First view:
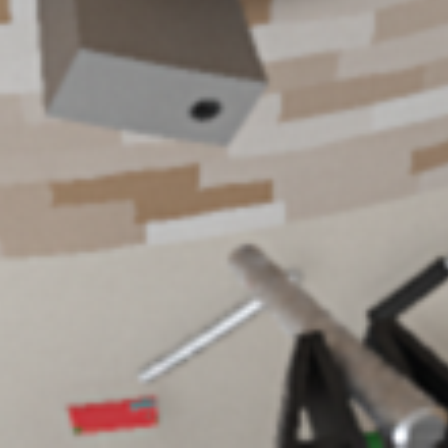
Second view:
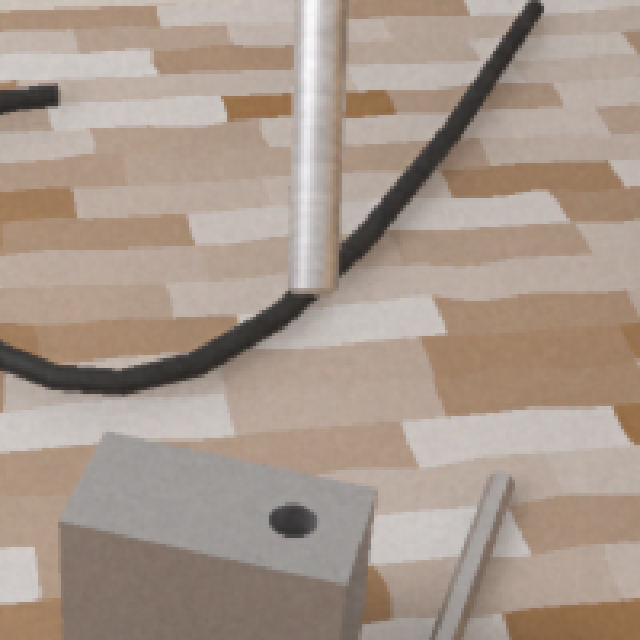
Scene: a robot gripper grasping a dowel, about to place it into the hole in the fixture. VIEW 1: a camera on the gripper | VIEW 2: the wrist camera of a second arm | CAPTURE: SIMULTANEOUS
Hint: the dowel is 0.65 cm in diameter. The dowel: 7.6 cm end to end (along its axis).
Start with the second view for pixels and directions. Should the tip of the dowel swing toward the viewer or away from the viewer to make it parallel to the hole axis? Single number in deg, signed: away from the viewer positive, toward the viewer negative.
+35
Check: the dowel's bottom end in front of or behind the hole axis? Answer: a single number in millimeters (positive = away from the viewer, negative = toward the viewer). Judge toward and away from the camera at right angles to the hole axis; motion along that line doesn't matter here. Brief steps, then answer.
The second view: tip at (312, 294), hole at (293, 520)
The first view: tip at (244, 259), hole at (205, 110)
Let g be the gap along the axis, d the offset away from the second view's camera, and s the offset to the right in the second view
s ≈ 0.2 mm
In the second view it looks 28.5 mm out along the axis: 0.73 g + 0.69 d = 28.5
In the first view it looks 30.0 mm out along the axis: 0.73 g - 0.63 d + 0.27 s = 30.0
Solving: g = 40.1 mm, d = -1.1 mm
Answer: -1.1
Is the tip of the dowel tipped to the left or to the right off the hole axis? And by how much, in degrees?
right, 3°
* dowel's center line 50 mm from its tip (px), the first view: (344, 358)
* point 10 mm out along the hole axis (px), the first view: (214, 143)
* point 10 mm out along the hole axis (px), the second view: (297, 467)
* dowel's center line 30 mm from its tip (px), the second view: (320, 55)
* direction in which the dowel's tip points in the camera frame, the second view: [-0.03, 1.00, 0.05]
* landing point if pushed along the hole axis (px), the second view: (294, 526)
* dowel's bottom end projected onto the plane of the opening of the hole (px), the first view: (205, 113)
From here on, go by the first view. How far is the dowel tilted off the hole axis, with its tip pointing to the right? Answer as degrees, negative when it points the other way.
-11
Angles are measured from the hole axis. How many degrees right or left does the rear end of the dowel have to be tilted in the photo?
11° left.
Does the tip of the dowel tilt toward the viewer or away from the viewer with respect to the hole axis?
away
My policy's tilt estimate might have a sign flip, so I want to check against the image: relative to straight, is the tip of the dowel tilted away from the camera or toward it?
The tip is tilted away from the camera.
